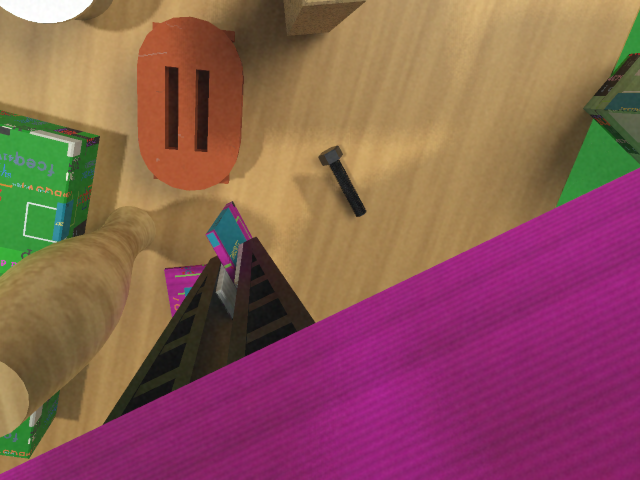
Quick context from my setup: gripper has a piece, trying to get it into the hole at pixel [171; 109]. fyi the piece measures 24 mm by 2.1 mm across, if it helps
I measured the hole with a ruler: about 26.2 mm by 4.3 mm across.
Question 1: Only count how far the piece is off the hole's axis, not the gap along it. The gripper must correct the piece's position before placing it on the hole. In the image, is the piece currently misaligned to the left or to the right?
To the right

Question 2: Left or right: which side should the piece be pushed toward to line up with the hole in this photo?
left

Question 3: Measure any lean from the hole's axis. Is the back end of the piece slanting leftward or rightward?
It slants leftward.

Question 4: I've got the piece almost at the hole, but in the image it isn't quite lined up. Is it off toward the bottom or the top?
bottom

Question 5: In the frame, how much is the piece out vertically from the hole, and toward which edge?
36 mm, toward the bottom edge

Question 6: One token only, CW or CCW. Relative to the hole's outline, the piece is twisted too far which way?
CCW

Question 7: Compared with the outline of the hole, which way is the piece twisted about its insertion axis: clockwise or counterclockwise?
It's twisted counterclockwise.
